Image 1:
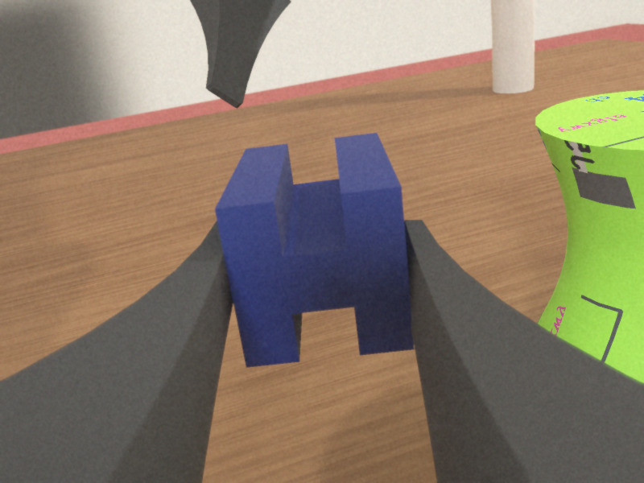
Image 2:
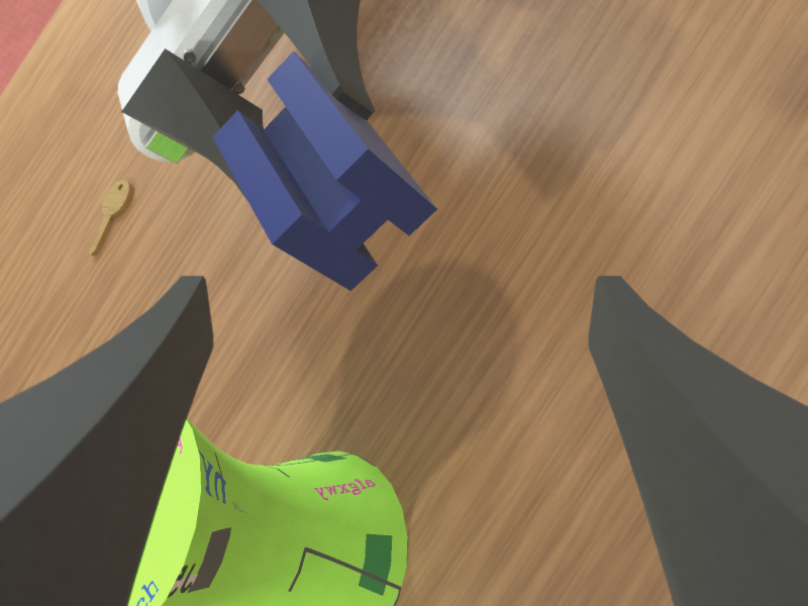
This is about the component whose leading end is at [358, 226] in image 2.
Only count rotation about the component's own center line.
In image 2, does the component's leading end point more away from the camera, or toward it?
toward
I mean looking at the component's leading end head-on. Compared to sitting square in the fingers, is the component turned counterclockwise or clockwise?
clockwise
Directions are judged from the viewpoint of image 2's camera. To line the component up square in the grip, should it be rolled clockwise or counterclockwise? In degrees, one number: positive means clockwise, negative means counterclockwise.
-7
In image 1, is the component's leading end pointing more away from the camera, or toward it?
away
